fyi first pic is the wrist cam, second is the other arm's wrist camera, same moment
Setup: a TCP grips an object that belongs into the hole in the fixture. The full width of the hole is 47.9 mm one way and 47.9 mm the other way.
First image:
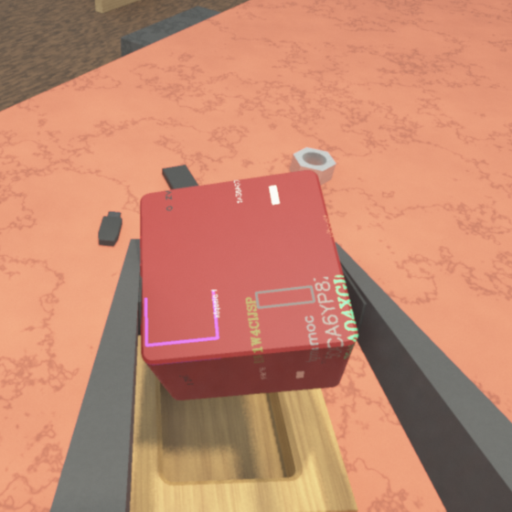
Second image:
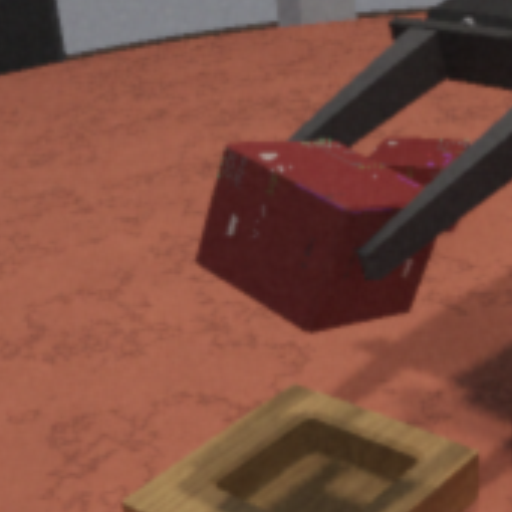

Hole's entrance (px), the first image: [223, 413]
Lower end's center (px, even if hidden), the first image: [244, 315]
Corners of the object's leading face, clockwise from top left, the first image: [167, 258], [307, 240], [339, 384], [173, 399]
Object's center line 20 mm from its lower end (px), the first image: [240, 287]
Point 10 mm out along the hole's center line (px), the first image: [225, 400]
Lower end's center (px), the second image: [303, 287]
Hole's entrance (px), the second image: [316, 467]
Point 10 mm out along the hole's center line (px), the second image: [313, 441]
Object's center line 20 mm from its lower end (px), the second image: [323, 224]
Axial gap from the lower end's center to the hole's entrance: 62.9 mm
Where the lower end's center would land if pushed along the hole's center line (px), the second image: [322, 464]
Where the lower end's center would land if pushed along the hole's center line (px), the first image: [222, 418]

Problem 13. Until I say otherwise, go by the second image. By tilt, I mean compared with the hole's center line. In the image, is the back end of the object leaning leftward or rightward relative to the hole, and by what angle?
Rightward, 21°

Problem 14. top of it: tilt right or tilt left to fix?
left

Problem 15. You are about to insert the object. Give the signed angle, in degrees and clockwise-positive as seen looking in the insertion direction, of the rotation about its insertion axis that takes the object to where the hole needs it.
-2°

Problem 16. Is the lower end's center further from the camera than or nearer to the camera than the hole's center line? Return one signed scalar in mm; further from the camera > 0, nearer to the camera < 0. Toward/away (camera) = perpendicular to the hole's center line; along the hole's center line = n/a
1.0

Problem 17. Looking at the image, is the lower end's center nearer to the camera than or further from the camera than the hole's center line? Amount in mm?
1.0 mm further

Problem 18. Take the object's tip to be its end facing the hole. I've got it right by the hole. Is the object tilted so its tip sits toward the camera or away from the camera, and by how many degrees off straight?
Tip toward the camera, 2°
